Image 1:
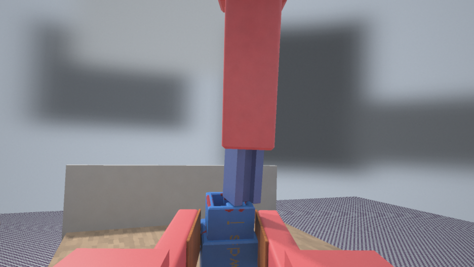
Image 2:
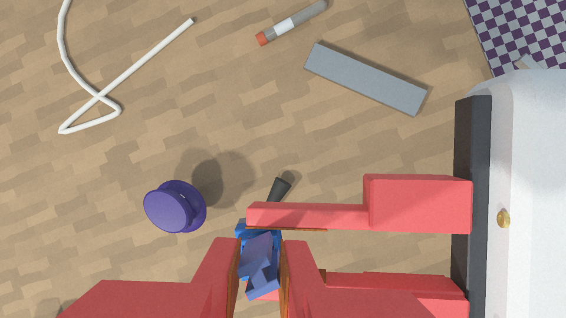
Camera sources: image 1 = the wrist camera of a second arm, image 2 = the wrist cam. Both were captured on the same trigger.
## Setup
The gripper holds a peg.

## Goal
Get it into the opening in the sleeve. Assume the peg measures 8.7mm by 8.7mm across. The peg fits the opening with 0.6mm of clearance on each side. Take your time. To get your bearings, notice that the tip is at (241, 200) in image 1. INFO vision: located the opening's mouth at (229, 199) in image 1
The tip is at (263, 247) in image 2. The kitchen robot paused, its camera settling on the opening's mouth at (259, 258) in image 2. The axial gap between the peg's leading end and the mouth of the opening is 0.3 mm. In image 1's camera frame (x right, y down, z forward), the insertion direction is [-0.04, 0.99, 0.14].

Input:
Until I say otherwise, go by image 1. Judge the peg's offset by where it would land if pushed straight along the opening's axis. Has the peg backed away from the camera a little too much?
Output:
No
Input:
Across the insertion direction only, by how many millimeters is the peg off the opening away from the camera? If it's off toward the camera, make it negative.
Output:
-1 mm
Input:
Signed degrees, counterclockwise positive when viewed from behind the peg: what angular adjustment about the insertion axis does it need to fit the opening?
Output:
-17
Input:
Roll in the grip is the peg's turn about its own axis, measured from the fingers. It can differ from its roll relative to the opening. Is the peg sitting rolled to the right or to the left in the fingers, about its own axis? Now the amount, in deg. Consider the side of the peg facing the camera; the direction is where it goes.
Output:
27° right
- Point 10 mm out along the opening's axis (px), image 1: (230, 167)
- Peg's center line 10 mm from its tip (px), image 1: (243, 168)
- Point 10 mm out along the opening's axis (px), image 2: (258, 268)
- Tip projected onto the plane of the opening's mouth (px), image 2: (263, 247)
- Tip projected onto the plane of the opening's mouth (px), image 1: (241, 201)
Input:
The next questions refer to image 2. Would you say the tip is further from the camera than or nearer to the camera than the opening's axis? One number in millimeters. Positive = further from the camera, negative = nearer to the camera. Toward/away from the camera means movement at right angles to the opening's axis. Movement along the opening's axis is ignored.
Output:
-4
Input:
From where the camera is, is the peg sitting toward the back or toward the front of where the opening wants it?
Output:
front
